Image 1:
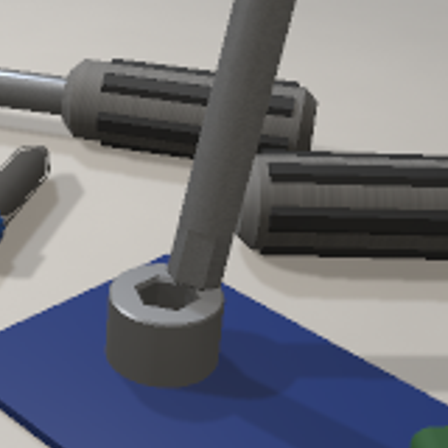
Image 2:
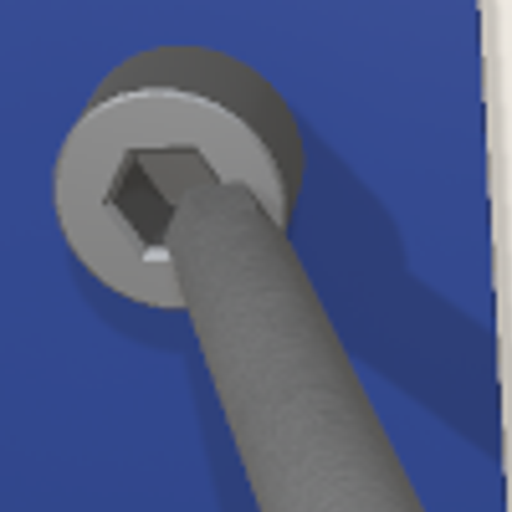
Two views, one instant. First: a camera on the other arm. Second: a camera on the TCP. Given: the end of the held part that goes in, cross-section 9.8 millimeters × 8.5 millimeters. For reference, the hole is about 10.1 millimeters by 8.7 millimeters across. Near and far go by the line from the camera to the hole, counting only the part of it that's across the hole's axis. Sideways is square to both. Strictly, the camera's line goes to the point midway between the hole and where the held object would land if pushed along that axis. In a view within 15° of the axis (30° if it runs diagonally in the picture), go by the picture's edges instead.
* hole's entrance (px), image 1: (166, 292)
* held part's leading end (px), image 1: (192, 281)
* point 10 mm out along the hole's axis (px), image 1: (171, 241)
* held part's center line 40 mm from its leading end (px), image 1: (250, 55)
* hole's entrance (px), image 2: (169, 204)
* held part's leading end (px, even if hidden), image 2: (219, 229)
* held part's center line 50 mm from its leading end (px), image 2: (316, 455)
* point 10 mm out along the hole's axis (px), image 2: (149, 247)
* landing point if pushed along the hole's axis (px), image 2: (222, 224)
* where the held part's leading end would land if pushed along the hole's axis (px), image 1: (191, 288)
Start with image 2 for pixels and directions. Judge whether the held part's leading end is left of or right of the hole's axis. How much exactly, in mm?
right, 4.7 mm
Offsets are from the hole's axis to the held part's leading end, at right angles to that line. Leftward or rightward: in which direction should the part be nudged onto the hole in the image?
Leftward
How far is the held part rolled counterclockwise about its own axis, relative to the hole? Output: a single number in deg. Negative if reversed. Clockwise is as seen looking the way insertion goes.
0
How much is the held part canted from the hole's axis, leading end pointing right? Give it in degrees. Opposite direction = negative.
-13
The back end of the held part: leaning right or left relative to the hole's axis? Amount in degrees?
right, 13°
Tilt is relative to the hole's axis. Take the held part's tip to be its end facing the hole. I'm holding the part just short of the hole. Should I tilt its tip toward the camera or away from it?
Toward the camera.
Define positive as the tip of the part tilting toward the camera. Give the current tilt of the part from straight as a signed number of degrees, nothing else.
-10
